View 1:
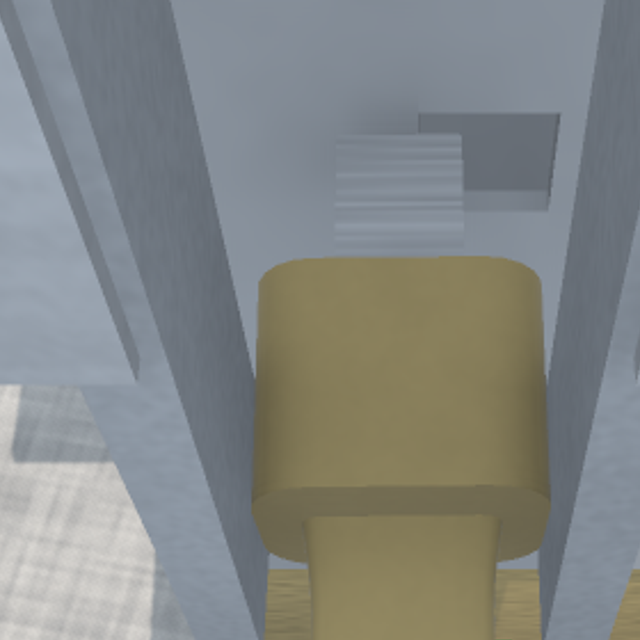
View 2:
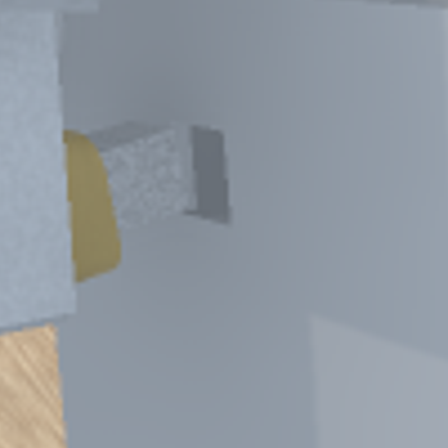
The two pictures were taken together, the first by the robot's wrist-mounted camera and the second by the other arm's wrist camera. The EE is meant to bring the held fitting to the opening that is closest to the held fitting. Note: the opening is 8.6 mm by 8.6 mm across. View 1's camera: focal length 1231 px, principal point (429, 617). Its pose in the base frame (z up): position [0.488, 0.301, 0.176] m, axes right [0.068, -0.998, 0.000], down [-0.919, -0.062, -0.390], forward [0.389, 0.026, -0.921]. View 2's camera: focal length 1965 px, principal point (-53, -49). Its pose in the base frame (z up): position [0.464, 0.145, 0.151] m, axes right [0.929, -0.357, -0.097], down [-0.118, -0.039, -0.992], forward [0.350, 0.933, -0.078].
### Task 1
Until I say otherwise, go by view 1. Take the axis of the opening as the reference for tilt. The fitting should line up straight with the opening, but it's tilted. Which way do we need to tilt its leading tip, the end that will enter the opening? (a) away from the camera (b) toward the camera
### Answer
a
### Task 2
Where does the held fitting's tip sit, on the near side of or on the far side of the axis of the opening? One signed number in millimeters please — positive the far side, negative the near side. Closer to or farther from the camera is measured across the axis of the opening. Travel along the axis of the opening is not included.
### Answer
-0.5
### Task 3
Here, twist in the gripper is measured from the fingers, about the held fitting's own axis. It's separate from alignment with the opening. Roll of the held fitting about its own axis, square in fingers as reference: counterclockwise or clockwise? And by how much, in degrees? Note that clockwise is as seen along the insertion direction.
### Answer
0.0°
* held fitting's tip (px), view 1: (400, 171)
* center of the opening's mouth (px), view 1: (486, 164)
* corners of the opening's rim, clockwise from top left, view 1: (418, 113), (560, 113), (548, 211), (419, 211)
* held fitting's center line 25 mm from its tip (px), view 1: (402, 547)
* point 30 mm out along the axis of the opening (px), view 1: (496, 598)
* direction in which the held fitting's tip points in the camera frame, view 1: [-0.01, -0.96, 0.28]
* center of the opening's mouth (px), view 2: (201, 172)
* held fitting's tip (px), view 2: (161, 162)
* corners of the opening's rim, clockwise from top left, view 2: (172, 121), (223, 131), (231, 226), (180, 212)
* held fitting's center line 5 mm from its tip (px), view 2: (115, 178)
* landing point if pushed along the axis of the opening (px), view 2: (169, 161)
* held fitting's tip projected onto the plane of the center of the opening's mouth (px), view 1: (400, 160)
